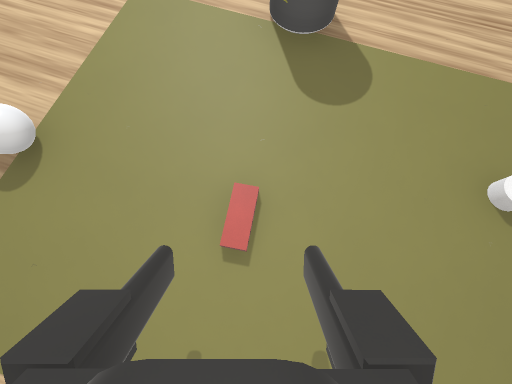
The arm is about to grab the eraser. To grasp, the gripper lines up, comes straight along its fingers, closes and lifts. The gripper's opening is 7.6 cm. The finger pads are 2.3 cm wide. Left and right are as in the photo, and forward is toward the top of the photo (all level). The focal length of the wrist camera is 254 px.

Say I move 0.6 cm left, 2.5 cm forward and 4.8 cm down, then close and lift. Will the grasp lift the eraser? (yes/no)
yes
